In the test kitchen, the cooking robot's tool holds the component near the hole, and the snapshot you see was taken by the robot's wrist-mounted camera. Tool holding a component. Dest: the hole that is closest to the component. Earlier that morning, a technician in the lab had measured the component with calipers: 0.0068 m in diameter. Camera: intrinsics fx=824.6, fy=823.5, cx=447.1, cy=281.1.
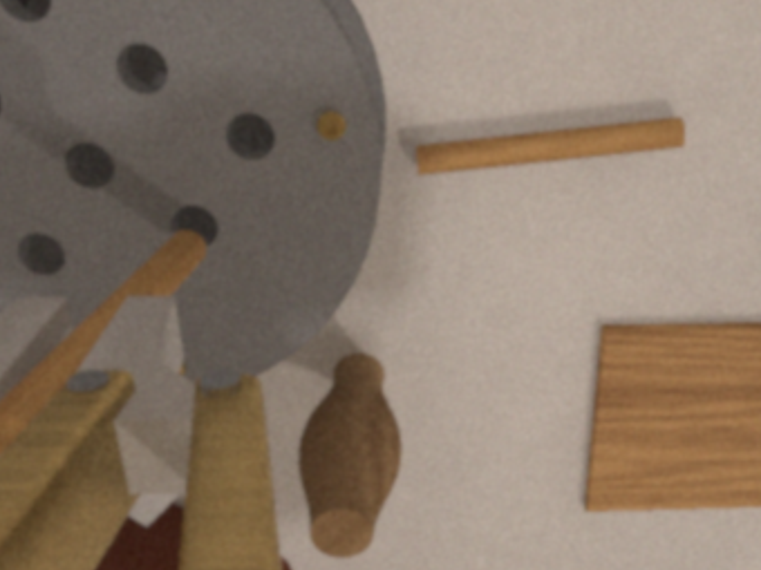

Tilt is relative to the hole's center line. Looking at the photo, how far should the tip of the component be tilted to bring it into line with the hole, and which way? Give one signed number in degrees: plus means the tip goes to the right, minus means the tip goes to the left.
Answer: -7°

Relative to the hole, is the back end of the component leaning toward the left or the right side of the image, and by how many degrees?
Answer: Toward the left side, 7 degrees

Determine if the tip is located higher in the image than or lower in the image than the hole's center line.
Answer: Lower

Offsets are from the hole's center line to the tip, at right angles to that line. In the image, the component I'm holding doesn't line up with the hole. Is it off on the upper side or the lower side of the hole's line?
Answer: lower

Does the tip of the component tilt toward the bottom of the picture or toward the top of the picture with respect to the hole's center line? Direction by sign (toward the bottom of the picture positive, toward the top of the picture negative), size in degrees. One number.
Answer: 1

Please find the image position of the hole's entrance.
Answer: [194, 227]

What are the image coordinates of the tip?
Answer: [188, 247]

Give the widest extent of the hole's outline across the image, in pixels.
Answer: 48

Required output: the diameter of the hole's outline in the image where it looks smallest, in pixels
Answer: 41

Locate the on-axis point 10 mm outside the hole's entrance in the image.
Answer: [181, 248]

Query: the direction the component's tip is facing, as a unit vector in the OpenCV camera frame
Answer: [0.08, -0.42, 0.91]

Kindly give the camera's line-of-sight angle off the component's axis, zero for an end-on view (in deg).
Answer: 31

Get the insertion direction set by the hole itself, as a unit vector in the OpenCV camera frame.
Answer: [-0.04, -0.44, 0.90]

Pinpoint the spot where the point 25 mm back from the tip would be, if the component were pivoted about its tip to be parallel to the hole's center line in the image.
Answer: [149, 311]

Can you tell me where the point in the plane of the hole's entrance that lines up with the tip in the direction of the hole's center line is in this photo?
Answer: [195, 236]
